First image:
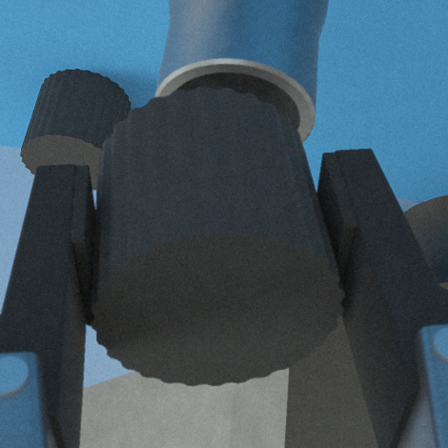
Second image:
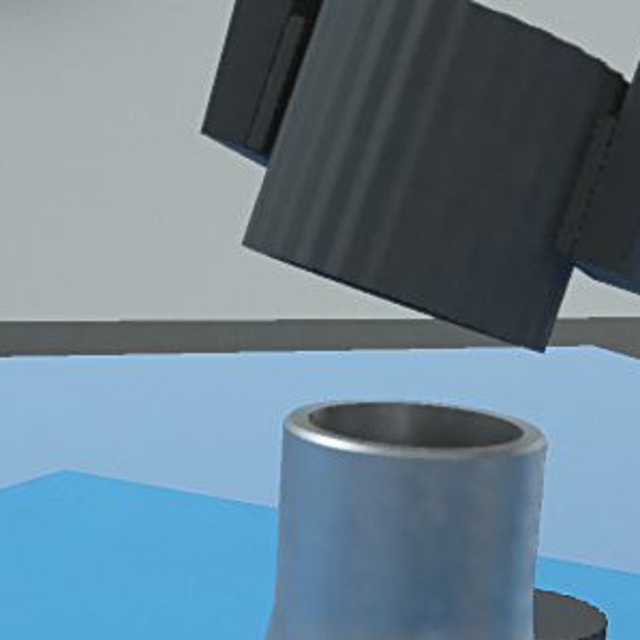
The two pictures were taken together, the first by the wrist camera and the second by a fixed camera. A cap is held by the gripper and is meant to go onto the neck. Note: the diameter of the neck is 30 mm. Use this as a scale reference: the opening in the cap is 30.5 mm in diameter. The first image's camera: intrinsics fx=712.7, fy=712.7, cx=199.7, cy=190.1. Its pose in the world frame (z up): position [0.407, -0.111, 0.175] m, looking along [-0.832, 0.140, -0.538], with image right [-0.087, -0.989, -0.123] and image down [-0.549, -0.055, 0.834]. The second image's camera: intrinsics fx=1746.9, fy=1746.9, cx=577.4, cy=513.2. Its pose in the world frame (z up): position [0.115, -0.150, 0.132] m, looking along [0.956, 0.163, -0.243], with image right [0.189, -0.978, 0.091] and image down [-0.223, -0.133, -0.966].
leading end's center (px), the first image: (202, 172)
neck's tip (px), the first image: (233, 117)
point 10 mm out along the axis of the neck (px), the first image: (227, 161)
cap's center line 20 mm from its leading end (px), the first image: (211, 259)
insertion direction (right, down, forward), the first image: [0.12, -0.83, 0.54]
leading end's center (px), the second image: (394, 300)
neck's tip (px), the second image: (416, 424)
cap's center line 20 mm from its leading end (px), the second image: (452, 132)
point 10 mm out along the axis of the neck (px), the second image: (422, 337)
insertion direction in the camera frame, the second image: [-0.09, 0.97, 0.24]
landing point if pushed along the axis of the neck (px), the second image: (386, 417)
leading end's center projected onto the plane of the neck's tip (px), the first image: (211, 111)

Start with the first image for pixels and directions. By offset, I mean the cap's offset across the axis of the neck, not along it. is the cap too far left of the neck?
yes

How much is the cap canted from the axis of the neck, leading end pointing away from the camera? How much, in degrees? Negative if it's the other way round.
14

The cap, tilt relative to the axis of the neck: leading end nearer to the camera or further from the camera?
further

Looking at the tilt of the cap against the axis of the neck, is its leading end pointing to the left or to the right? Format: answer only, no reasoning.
left

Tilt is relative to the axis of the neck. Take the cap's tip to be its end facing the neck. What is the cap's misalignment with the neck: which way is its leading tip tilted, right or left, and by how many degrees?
Left, 10 degrees

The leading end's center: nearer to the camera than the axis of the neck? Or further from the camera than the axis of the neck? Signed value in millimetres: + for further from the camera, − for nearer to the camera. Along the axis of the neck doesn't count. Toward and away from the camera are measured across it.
-0.9

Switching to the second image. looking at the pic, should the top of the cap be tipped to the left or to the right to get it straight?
left
